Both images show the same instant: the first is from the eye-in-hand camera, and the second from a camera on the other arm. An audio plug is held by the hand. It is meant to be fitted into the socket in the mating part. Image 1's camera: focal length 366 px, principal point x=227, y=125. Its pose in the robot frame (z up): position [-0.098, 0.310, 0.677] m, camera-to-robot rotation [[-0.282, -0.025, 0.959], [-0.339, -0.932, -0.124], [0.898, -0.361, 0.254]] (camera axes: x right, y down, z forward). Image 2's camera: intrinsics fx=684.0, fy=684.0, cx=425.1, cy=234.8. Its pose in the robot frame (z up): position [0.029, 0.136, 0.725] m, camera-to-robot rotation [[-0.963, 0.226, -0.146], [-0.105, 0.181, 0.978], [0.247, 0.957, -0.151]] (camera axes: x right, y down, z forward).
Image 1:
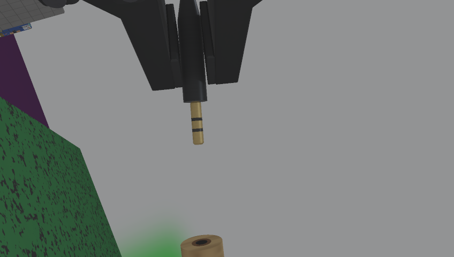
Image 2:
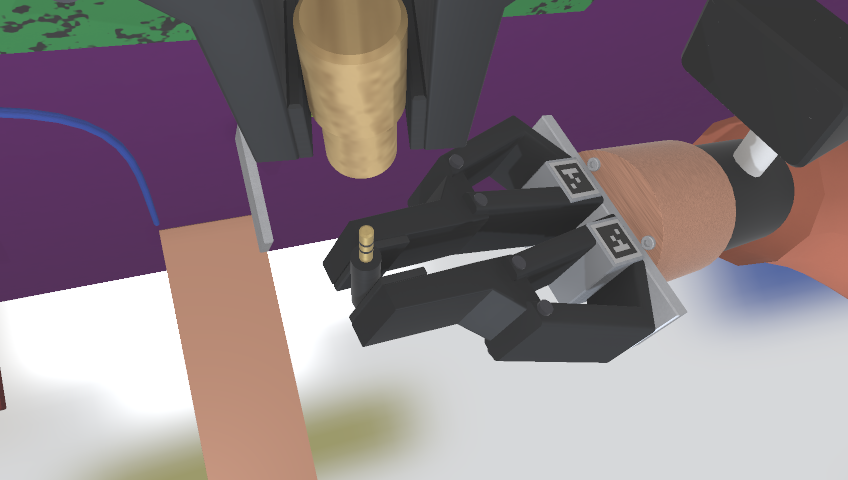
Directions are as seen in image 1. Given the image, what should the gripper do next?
Tilt the audio plug's tail end 4° to the near side, pivoting on its tip. Shift the audio plug 2.5 mm left and 1.4 mm to the near side. Then push it straight in.
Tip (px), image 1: x=198, y=144
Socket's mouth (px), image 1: x=201, y=242
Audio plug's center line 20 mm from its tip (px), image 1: x=194, y=83
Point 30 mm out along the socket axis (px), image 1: x=191, y=150
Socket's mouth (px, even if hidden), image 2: x=361, y=147
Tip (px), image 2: x=366, y=230
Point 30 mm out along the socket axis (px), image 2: x=367, y=216
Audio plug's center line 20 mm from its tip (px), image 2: x=365, y=267
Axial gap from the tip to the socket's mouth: 31.6 mm
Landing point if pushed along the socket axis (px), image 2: x=360, y=160
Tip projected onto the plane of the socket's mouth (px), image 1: x=209, y=239
